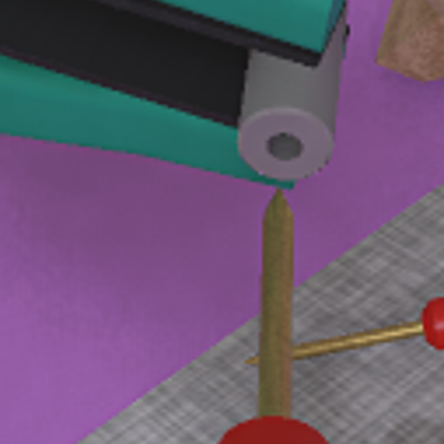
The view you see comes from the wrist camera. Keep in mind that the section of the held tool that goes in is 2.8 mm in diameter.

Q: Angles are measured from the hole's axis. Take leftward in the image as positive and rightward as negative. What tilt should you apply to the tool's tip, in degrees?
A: -4°
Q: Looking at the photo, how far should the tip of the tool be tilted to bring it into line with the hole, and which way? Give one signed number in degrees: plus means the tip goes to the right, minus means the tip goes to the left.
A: 4°
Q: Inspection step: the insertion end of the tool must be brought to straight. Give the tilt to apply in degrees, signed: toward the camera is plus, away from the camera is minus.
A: 5°
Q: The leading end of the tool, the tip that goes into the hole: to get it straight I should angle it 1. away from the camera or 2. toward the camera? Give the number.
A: 2
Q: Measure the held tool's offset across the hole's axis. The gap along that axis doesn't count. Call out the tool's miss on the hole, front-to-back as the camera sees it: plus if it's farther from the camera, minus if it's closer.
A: -2.8 mm
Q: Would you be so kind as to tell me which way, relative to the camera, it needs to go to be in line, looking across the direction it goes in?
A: Away from the camera
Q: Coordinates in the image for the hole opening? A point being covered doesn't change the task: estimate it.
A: [284, 147]
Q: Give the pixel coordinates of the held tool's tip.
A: [279, 189]
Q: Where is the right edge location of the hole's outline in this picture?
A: [302, 149]
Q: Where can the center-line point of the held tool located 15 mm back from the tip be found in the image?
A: [276, 297]
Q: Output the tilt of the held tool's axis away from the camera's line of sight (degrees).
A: 38°
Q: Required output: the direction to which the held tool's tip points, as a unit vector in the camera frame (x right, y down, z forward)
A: [0.04, -0.74, 0.68]
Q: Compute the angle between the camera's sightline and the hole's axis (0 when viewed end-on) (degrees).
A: 42°
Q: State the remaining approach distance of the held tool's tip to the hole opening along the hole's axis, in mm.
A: 8.9 mm
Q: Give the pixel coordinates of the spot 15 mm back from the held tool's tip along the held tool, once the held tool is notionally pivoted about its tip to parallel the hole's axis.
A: [263, 307]
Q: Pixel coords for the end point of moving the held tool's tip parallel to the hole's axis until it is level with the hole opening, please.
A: [287, 124]
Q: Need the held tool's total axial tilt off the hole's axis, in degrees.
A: 7°
